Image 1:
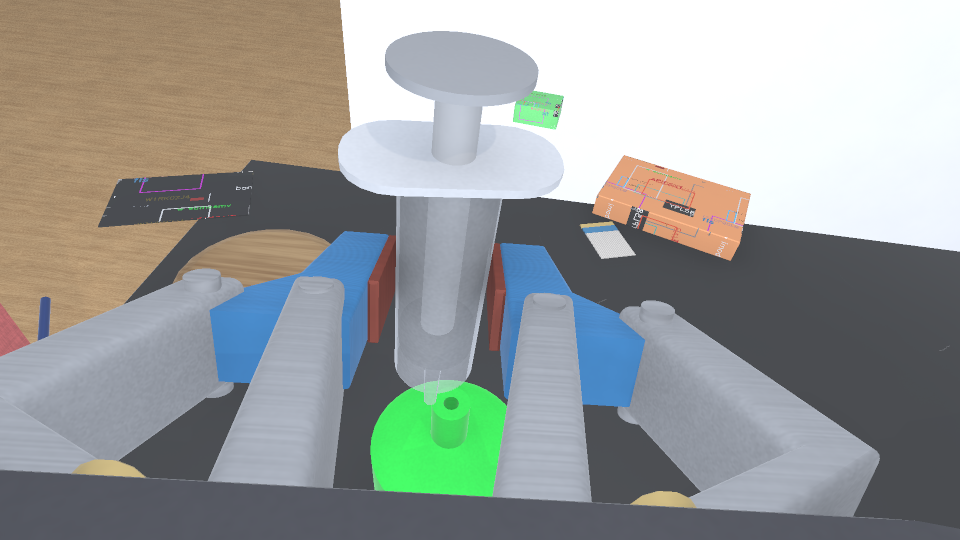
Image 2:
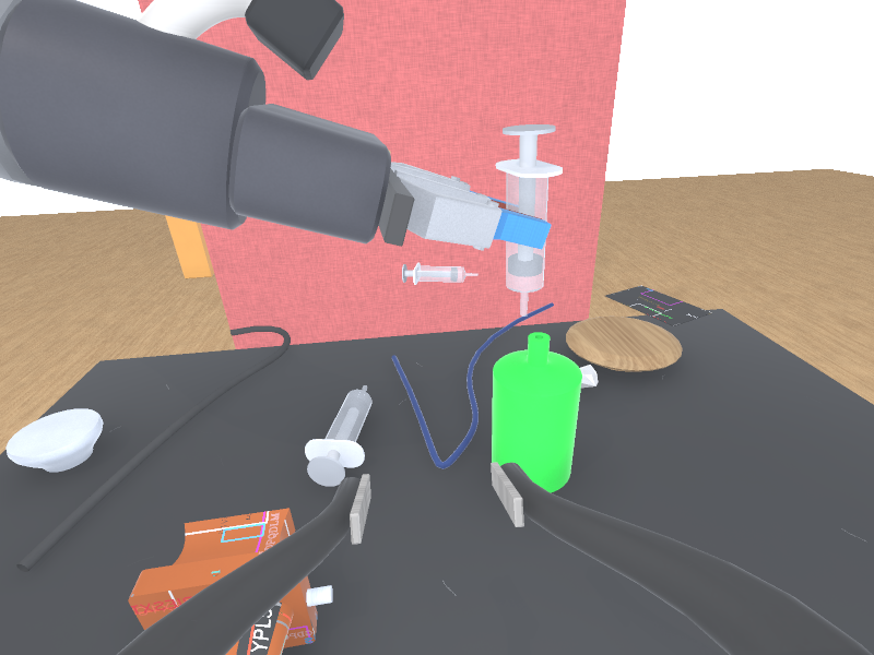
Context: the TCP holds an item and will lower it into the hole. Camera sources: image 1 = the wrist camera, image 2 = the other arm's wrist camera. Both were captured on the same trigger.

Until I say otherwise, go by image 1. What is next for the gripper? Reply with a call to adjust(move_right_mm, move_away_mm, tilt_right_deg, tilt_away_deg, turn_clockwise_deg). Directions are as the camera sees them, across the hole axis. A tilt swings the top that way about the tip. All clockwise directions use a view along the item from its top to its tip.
adjust(5.7, 6.4, -2, 2, 0)
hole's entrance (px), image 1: (451, 403)
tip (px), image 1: (429, 399)
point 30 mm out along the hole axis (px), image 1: (456, 330)
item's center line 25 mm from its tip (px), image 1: (435, 337)
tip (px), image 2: (523, 315)
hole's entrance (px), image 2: (539, 337)
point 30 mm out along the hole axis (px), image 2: (542, 281)
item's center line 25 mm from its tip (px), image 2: (525, 268)
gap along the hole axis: 10.6 mm
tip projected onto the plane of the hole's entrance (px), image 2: (523, 333)
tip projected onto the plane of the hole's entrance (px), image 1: (429, 422)
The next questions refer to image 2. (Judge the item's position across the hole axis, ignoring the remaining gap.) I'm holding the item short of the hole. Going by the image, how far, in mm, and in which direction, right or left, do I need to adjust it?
8.2 mm, right
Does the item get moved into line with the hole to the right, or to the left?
right
